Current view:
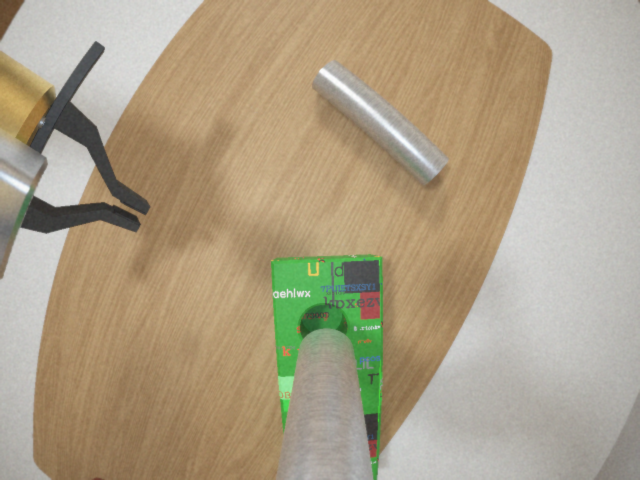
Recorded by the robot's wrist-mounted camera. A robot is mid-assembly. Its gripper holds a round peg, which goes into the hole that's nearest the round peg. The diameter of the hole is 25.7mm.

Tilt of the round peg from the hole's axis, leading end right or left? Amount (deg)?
Right, 4 degrees

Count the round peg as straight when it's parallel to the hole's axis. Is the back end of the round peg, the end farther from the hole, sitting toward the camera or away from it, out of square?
Away from it

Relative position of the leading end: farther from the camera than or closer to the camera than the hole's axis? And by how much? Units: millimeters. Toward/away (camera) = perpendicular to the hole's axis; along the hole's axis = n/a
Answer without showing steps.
Farther, 4.3 mm

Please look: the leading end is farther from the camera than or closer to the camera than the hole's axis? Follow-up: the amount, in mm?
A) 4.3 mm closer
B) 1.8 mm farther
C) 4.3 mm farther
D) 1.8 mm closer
C
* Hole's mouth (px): (323, 328)
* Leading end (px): (326, 352)
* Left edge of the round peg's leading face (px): (299, 355)
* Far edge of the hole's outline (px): (327, 350)
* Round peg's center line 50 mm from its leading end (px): (325, 427)
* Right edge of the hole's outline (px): (347, 324)
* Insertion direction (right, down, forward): [-0.03, 0.01, 1.00]
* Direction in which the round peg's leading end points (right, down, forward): [0.02, -0.15, 0.99]
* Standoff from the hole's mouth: 26.0 mm
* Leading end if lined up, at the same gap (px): (326, 344)
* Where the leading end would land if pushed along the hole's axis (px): (323, 336)
